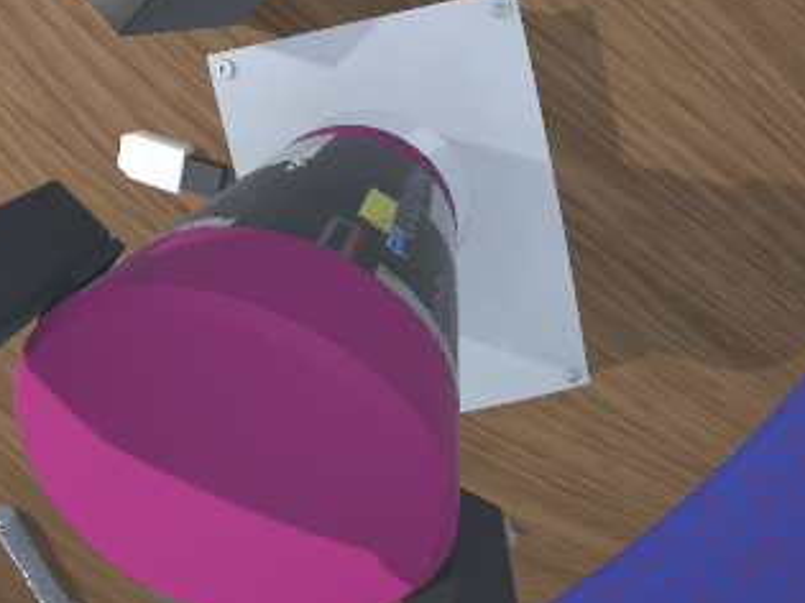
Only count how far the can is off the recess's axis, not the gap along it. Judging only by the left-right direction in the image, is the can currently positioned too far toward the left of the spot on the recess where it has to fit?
Yes
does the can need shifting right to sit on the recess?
yes
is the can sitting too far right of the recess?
no
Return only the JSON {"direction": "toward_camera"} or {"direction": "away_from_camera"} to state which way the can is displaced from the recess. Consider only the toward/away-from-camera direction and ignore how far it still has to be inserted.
{"direction": "away_from_camera"}
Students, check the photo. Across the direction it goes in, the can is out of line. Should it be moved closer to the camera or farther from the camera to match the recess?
Closer
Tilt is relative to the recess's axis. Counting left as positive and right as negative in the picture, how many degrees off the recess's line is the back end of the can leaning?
2.5°
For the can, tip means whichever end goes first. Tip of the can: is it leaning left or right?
Right.
